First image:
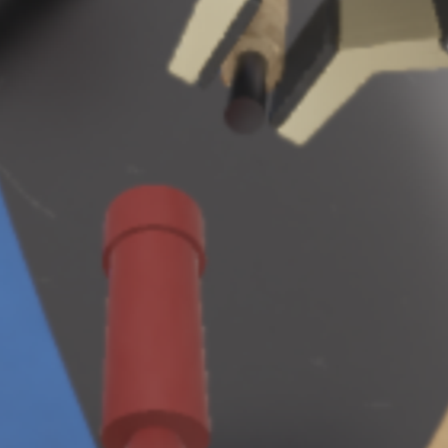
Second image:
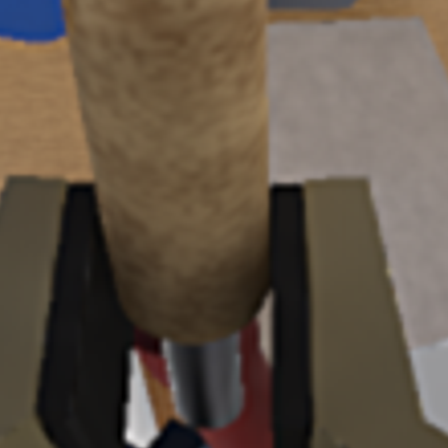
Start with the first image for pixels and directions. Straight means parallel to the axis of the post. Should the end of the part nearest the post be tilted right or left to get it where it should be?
right
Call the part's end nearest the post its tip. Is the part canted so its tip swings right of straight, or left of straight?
Left
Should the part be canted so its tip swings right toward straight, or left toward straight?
Right
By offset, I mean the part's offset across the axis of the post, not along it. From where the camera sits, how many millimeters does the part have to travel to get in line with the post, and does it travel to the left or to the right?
9 mm, to the right
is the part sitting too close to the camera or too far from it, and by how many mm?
too far from the camera, 15 mm
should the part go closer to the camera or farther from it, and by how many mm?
closer to the camera, 15 mm
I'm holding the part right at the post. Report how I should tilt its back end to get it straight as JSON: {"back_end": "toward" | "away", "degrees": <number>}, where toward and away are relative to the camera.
{"back_end": "toward", "degrees": 5}
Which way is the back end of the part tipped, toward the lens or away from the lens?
Away from the lens
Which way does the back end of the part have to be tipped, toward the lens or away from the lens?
Toward the lens
